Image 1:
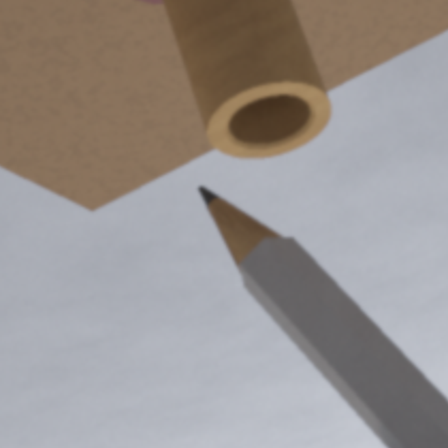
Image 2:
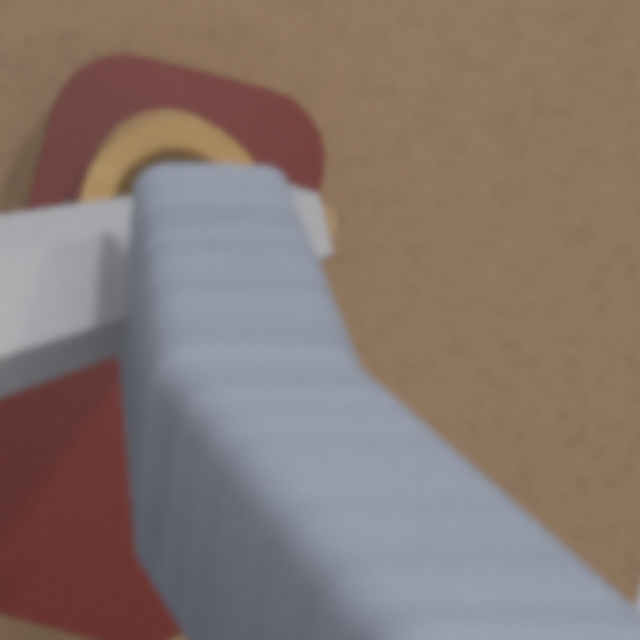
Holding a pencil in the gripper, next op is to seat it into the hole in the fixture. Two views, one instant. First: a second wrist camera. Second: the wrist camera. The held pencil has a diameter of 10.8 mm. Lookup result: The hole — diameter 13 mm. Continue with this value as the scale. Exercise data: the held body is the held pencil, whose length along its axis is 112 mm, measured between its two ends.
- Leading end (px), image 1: (200, 188)
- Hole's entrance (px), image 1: (271, 122)
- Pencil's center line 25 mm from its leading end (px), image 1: (288, 283)
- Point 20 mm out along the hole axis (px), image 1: (310, 232)
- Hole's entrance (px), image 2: (173, 213)
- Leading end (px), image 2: (336, 219)
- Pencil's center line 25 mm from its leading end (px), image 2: (258, 239)
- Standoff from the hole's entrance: 2.2 mm
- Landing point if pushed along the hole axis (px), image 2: (333, 217)
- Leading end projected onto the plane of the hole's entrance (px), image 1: (197, 176)
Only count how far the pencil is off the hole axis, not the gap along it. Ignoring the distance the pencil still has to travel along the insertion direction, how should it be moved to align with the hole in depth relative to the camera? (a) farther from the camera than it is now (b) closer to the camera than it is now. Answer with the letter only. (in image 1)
b
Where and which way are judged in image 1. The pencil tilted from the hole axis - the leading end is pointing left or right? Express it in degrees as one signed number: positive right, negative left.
-19
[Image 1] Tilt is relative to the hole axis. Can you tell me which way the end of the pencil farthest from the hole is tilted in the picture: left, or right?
Right
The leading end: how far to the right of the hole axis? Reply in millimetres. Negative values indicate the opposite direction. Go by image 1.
-13.5
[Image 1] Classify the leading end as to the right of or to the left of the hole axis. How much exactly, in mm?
13.5 mm left
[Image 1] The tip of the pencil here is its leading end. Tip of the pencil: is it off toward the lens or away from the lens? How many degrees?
Away from the lens, 13°
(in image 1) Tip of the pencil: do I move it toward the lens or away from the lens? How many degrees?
Toward the lens, 13°
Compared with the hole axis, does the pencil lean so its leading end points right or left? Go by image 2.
Right
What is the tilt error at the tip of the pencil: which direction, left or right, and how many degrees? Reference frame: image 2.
Right, 23°
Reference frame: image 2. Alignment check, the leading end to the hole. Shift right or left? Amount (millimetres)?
16.5 mm left
